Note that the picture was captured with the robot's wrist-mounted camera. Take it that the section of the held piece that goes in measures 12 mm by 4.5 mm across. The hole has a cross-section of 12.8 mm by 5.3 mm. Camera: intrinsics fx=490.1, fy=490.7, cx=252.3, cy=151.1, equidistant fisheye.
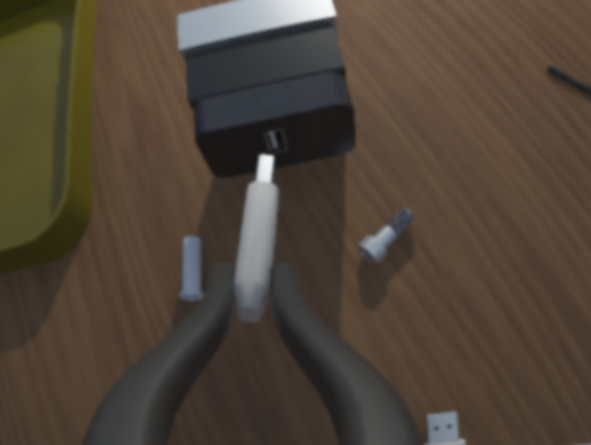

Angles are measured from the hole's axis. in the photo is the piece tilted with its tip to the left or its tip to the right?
right
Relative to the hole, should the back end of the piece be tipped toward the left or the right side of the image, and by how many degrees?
Toward the right side, 12 degrees
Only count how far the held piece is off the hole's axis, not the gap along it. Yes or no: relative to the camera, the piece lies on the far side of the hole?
No
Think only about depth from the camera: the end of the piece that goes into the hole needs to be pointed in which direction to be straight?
Toward the camera
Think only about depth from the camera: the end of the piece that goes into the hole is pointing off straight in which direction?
Away from the camera
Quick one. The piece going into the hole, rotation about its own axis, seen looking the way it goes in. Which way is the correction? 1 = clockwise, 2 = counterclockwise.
2
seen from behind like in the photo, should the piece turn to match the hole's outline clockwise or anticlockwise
anticlockwise
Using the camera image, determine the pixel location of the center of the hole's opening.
(276, 141)
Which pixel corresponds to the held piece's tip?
(266, 167)
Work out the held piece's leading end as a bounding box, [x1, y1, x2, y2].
[259, 155, 273, 179]
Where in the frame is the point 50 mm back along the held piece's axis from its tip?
(249, 309)
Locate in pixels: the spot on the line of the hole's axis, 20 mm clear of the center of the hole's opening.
(284, 191)
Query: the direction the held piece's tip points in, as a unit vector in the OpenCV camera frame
[0.11, -0.75, 0.65]
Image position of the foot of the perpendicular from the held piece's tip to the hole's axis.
(281, 173)
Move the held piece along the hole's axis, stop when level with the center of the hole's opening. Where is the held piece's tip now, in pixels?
(262, 134)
